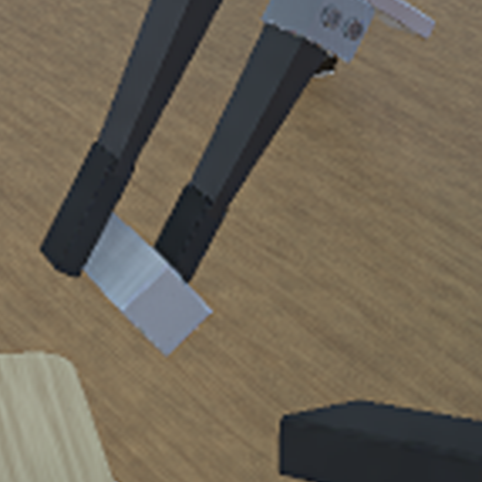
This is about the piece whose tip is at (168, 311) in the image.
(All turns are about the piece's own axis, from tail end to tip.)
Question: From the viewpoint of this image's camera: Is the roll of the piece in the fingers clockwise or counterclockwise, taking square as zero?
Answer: clockwise
